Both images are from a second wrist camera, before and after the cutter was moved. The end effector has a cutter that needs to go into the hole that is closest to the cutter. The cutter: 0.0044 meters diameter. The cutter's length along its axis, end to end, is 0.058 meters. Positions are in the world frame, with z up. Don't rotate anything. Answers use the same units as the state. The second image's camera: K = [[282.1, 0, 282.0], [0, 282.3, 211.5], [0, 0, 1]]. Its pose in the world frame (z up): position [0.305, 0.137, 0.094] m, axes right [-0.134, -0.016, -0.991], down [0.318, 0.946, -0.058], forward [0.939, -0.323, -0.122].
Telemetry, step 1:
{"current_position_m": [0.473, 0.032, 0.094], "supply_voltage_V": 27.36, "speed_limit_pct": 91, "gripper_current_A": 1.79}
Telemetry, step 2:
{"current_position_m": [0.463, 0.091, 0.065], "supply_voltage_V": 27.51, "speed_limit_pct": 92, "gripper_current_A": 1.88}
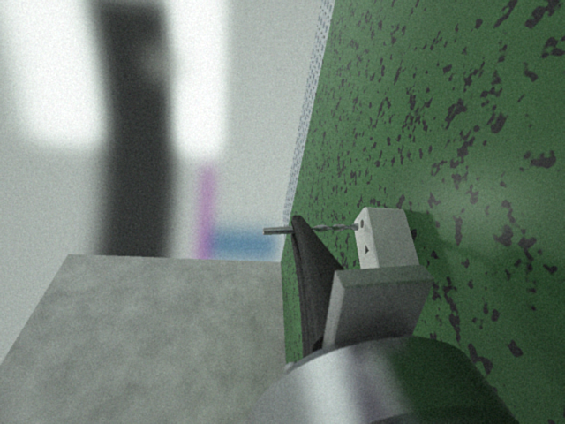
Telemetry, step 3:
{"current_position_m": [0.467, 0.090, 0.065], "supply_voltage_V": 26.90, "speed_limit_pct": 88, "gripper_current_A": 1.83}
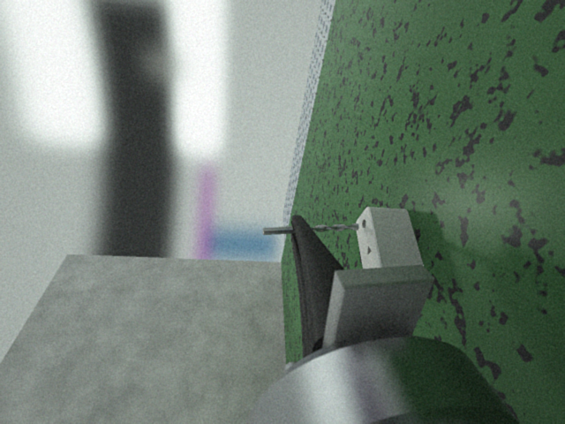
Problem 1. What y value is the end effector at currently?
0.090 m
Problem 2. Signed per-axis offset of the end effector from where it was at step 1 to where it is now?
[-0.006, 0.058, -0.029]
